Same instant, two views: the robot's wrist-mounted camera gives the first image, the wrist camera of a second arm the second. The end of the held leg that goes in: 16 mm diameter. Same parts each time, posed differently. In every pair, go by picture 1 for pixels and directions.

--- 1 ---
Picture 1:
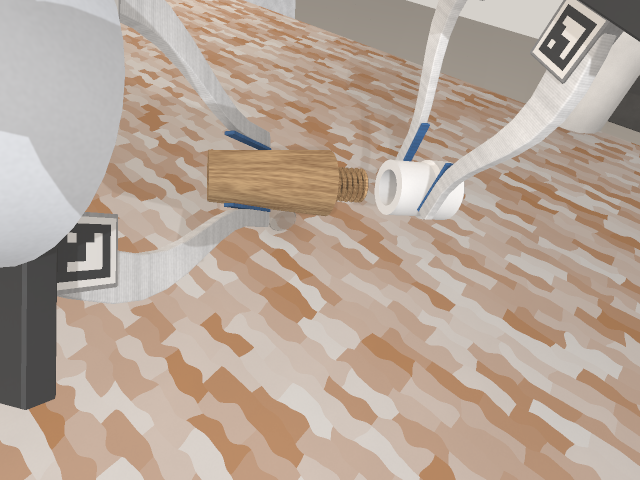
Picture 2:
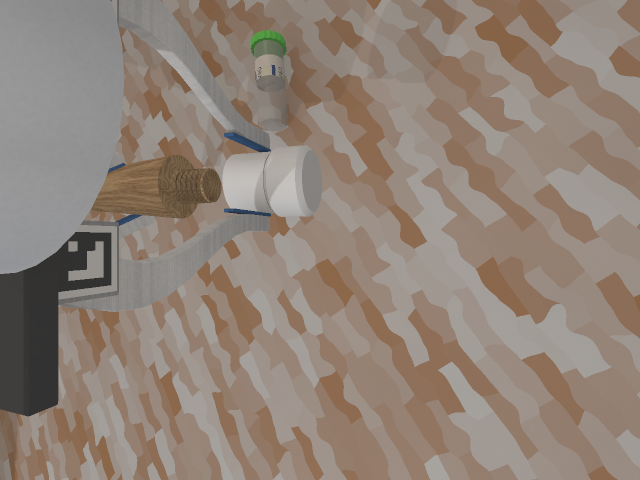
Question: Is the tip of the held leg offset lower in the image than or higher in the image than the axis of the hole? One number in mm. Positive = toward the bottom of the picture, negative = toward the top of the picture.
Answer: 0
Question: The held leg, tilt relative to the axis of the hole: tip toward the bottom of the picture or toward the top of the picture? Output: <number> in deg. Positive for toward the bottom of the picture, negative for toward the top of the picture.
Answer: 0
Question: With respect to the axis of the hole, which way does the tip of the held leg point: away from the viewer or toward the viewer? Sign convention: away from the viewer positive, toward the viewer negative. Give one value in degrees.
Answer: 0
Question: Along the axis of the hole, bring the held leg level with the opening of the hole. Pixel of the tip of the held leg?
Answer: [387, 187]

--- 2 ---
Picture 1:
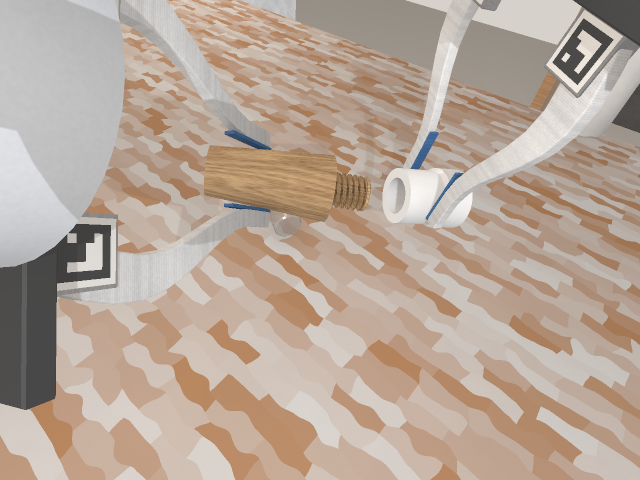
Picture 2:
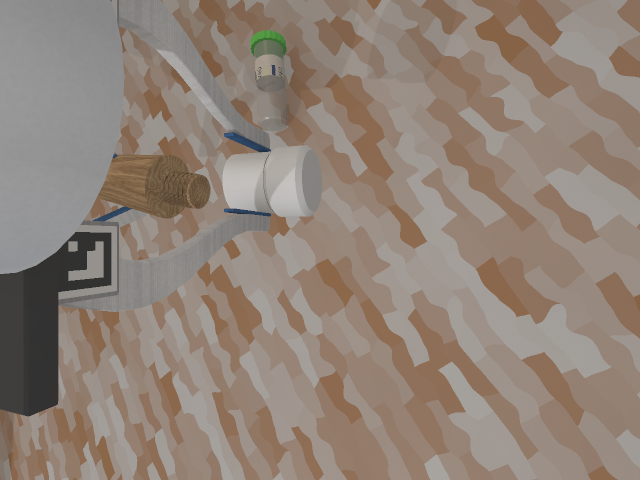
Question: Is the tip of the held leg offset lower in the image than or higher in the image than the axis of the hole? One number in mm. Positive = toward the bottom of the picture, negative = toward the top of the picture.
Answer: 0
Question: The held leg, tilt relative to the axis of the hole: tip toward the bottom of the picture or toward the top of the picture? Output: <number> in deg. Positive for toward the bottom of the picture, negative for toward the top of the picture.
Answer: +5
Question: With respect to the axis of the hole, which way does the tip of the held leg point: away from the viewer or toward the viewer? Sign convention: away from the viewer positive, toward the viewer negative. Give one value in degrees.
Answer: -8
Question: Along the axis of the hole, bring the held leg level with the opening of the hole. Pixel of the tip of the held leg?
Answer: [400, 196]
